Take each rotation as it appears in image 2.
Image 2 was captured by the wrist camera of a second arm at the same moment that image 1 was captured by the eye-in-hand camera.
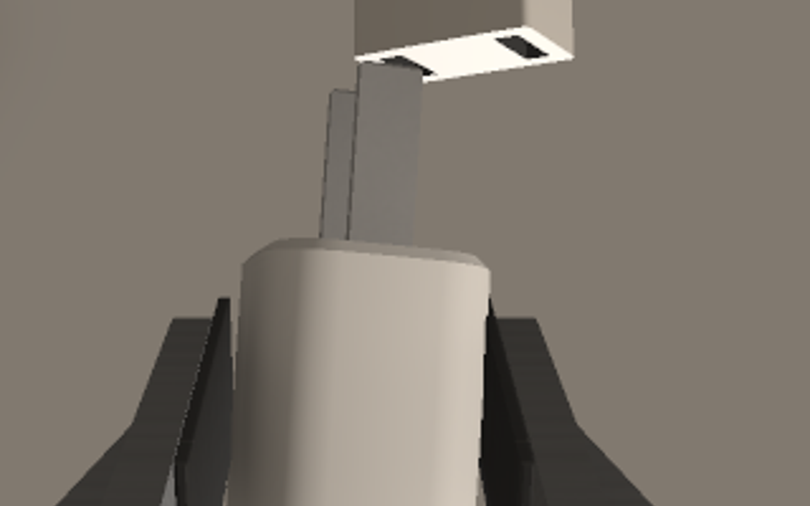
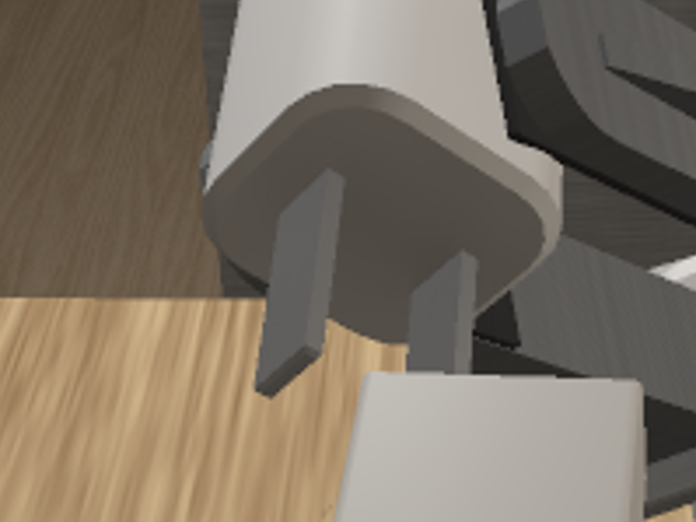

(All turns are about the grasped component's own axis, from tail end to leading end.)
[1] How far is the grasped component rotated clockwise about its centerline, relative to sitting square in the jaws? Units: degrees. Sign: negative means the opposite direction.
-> -14

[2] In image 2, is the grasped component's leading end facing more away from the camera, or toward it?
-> Toward
